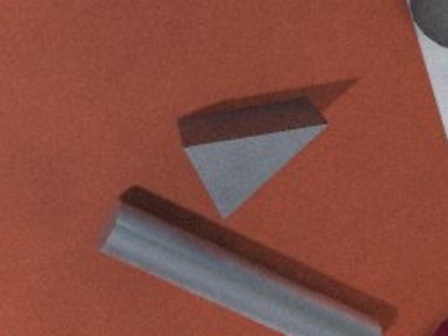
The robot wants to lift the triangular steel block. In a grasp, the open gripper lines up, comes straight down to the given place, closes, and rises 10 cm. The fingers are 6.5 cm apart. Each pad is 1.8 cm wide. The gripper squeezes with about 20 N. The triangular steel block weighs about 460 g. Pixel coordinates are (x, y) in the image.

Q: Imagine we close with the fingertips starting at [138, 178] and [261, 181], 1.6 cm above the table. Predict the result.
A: It slips out as the fingers close.
